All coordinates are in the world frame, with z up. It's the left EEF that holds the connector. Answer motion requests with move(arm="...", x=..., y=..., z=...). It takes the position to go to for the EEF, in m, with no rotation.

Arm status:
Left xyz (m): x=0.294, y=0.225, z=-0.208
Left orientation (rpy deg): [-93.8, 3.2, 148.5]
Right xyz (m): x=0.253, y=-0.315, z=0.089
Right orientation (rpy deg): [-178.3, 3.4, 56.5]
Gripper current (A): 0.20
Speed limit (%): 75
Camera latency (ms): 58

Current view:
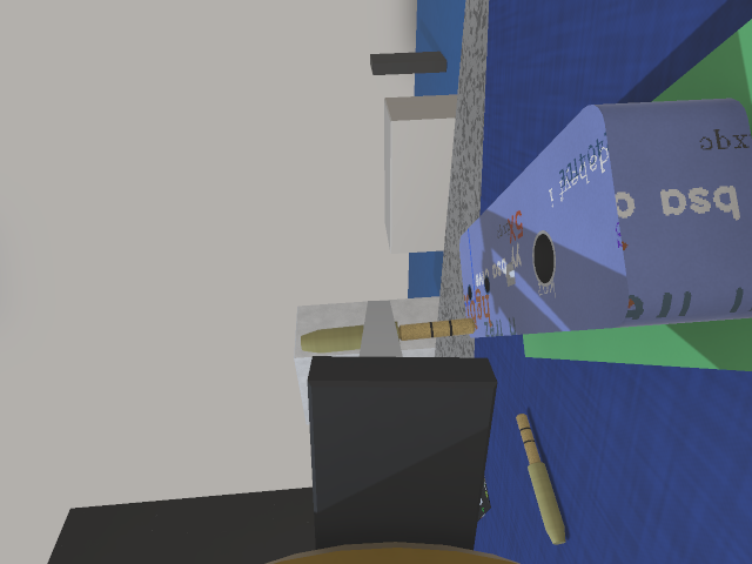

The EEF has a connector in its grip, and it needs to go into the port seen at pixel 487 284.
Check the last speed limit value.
75%
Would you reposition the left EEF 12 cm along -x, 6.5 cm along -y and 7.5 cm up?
move(arm="left", x=0.174, y=0.160, z=-0.133)
